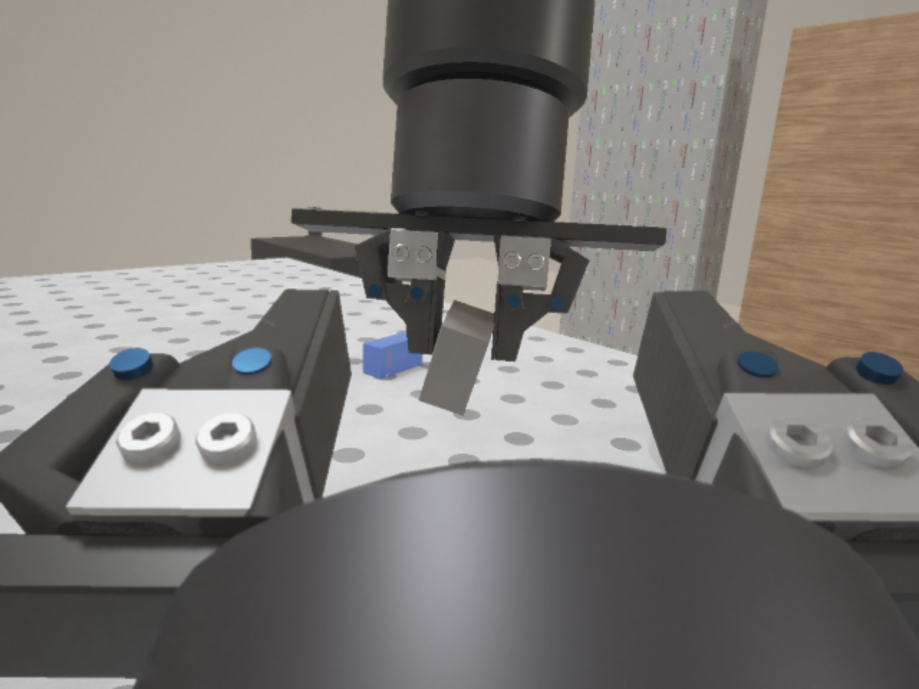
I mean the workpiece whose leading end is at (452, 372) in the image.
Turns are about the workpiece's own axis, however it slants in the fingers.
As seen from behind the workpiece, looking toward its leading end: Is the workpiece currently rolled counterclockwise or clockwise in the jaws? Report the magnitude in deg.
counterclockwise, 15 degrees
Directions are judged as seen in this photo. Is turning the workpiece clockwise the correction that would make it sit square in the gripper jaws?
no
